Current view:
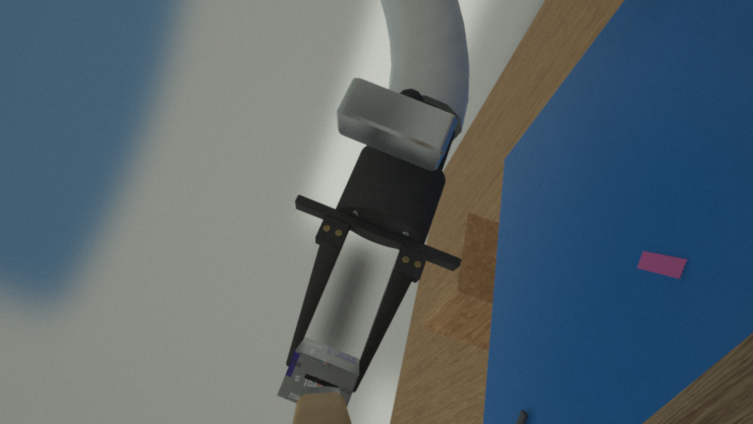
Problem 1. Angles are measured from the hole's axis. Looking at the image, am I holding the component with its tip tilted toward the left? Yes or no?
Yes

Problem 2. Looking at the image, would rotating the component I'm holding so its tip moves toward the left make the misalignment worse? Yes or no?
Yes

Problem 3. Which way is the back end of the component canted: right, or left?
It's canted right.

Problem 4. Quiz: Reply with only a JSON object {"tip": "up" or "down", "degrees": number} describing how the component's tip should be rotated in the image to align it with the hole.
{"tip": "up", "degrees": 5}

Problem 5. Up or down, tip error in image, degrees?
Down 5°

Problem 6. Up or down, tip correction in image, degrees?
Up 5°

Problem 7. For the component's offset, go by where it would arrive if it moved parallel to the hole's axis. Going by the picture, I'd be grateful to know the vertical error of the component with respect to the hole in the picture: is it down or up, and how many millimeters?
Up, 1.6 mm

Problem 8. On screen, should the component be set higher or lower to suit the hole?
lower

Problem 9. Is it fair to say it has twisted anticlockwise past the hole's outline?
Yes

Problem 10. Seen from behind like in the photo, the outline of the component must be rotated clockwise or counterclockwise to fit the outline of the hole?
clockwise
